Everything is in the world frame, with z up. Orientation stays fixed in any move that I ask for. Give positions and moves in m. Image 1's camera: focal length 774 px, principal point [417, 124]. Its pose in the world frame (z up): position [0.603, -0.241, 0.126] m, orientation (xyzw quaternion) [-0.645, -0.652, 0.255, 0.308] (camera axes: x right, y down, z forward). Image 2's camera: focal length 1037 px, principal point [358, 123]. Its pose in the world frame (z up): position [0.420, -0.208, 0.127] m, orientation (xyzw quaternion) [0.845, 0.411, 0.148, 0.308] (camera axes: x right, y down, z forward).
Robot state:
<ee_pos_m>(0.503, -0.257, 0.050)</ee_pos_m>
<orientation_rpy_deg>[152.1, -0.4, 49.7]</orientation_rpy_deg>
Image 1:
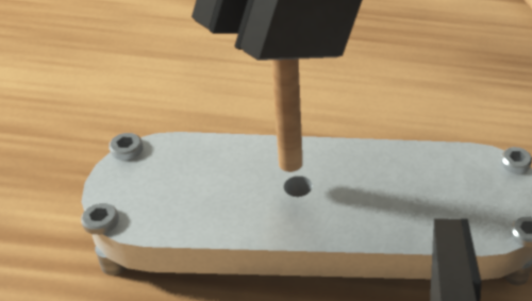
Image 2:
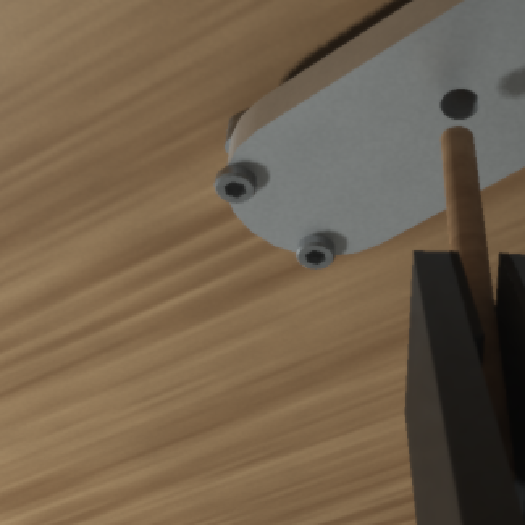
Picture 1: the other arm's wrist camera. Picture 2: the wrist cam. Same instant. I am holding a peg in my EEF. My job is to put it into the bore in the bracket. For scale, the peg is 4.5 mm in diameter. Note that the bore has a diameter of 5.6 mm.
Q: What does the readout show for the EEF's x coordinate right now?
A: 0.503
